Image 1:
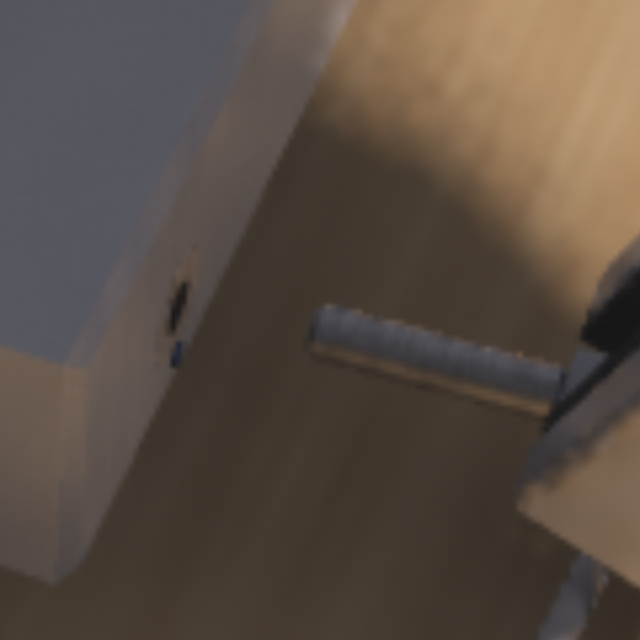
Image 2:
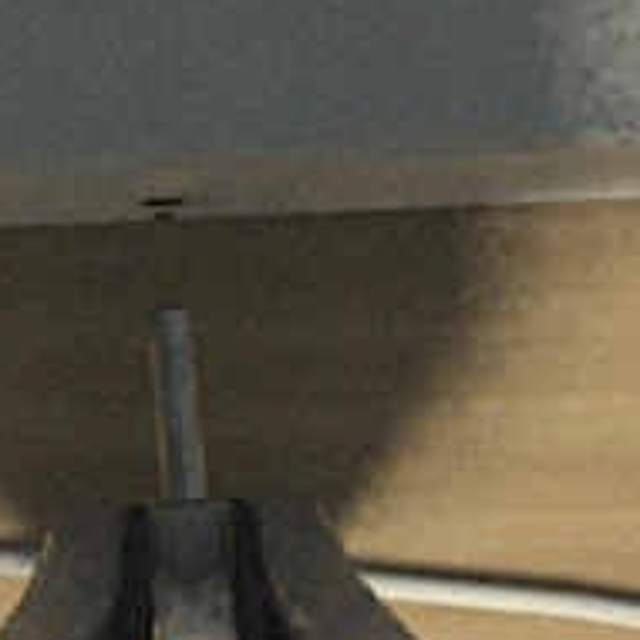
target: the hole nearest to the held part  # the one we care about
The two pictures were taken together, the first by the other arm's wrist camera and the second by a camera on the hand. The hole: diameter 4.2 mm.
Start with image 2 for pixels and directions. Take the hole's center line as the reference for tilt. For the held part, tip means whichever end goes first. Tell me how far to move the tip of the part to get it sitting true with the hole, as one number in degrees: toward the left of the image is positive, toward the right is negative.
-2°
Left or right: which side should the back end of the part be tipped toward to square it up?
Left
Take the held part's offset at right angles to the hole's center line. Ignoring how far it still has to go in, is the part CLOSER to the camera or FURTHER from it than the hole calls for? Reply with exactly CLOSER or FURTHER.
CLOSER
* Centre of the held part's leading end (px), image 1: (312, 329)
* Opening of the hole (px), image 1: (177, 307)
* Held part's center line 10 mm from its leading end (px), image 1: (451, 367)
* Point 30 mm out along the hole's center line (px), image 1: (589, 432)
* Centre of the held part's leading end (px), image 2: (168, 306)
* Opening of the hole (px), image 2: (163, 202)
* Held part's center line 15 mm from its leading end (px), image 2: (182, 473)
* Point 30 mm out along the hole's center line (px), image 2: (179, 532)
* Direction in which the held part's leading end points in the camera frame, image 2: [-0.09, -0.99, 0.08]
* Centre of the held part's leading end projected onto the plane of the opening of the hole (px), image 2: (163, 198)
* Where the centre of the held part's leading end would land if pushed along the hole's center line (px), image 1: (178, 289)
